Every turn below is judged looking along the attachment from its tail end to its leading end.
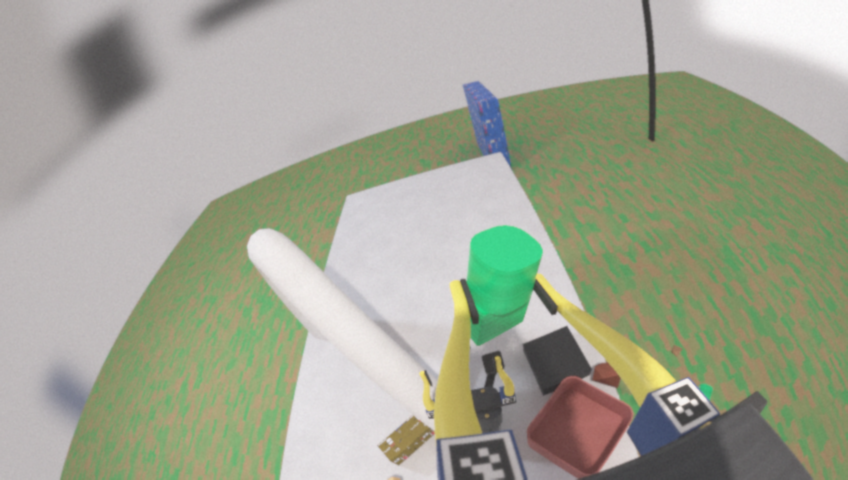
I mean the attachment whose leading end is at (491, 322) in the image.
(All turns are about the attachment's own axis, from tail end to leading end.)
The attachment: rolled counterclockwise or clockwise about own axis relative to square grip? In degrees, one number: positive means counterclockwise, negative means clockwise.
+25
